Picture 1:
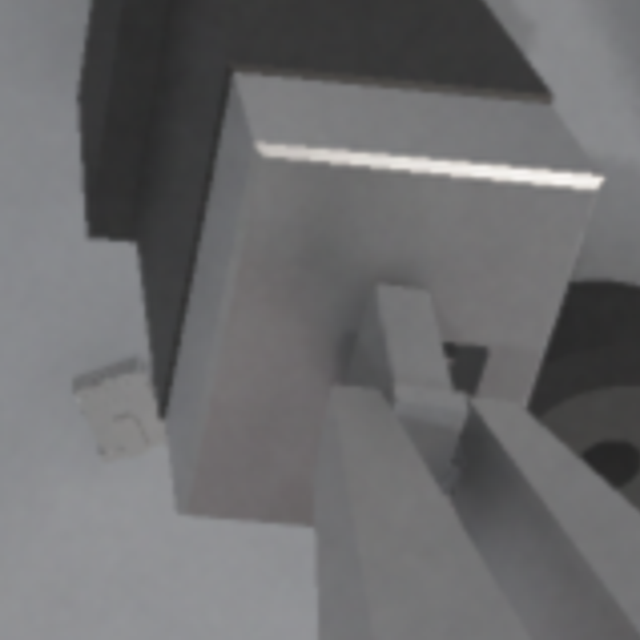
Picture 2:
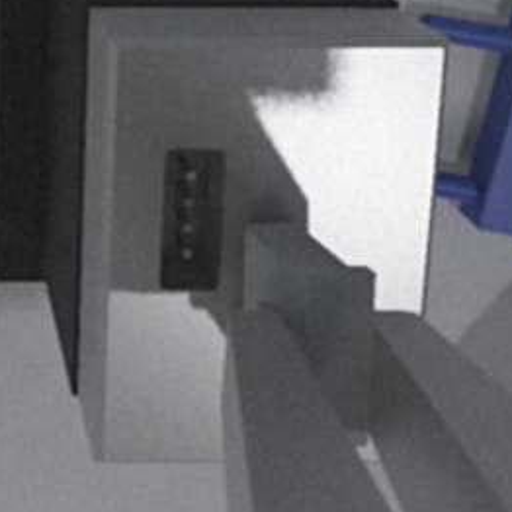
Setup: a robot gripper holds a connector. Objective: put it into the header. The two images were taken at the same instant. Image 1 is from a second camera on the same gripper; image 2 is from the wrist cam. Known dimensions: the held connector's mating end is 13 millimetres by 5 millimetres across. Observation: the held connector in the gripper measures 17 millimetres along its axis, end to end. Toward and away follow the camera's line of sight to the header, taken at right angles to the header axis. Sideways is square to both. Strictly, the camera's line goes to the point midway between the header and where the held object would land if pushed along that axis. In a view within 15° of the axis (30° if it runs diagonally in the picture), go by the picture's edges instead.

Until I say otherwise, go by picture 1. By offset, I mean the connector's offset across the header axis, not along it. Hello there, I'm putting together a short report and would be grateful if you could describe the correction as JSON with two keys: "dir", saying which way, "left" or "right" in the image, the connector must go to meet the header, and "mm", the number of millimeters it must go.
{"dir": "right", "mm": 3.0}
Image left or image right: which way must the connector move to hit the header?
Image right
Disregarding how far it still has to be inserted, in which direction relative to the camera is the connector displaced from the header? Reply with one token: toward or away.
toward
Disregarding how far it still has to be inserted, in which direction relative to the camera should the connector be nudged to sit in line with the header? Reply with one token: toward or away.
away
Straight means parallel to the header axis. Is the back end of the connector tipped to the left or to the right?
left
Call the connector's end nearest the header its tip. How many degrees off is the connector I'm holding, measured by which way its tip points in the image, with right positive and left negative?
6°
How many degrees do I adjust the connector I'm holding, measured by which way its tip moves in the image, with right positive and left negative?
-6°
